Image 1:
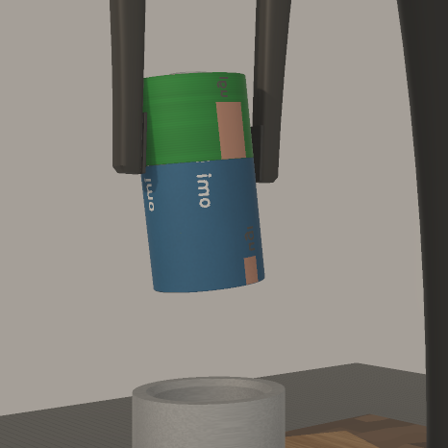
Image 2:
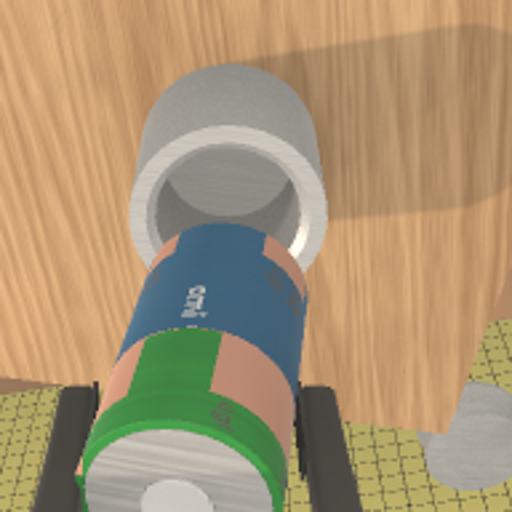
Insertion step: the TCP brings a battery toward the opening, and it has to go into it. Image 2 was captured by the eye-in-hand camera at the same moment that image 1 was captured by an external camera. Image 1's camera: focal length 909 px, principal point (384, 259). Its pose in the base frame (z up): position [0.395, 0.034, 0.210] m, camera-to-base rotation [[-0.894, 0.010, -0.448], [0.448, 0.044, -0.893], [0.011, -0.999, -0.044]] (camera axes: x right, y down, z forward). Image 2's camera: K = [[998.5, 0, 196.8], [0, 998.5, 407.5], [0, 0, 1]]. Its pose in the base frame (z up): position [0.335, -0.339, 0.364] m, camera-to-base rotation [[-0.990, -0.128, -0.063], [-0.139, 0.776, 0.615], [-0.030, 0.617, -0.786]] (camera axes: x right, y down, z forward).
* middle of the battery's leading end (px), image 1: (209, 284)
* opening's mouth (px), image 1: (209, 389)
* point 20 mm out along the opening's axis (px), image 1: (209, 323)
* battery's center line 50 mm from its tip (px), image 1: (192, 116)
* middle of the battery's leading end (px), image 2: (226, 294)
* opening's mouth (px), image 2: (227, 220)
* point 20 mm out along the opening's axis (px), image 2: (227, 265)
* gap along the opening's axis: 31.8 mm
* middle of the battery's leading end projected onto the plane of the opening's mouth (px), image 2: (227, 221)
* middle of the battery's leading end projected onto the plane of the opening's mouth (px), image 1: (209, 389)
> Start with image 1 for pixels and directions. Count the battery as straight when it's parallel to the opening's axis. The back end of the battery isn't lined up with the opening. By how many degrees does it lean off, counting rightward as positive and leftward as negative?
-6°
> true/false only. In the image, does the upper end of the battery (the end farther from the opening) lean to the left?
true
